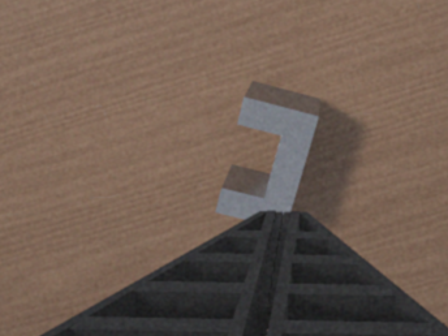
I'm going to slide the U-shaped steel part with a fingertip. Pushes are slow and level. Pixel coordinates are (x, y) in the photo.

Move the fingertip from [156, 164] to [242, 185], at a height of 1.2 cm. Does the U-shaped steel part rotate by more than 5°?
Yes

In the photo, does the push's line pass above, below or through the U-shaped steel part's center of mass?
Below it

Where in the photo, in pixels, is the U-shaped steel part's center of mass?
[275, 156]

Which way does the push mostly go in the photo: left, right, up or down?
right
